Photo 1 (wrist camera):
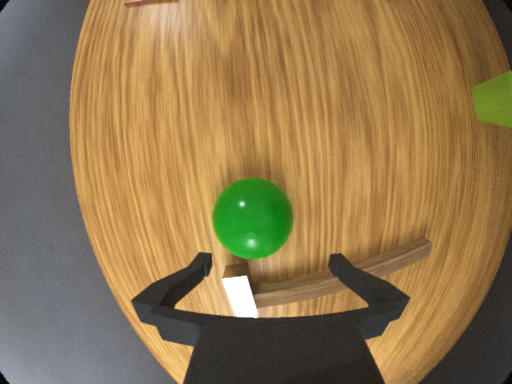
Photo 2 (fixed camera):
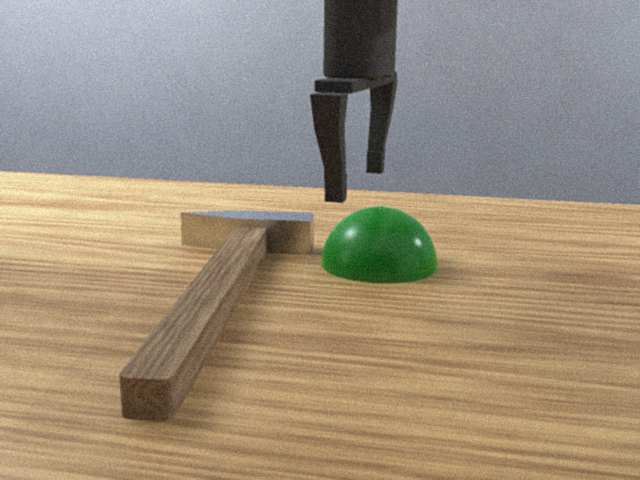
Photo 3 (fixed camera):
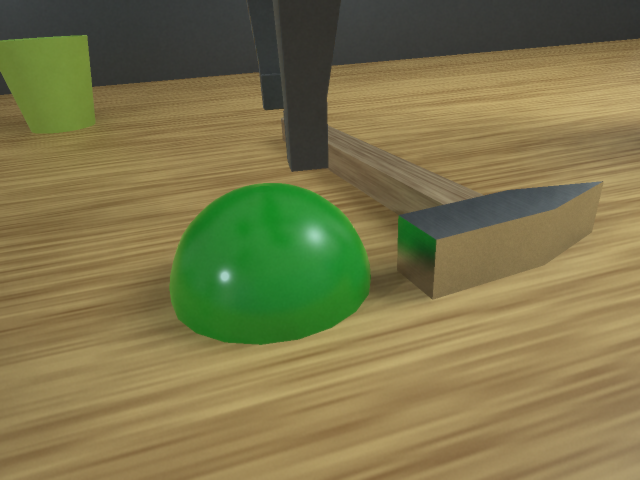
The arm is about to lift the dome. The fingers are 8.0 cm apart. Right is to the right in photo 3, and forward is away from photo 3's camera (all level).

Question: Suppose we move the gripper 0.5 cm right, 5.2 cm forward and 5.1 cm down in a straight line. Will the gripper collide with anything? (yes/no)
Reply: yes
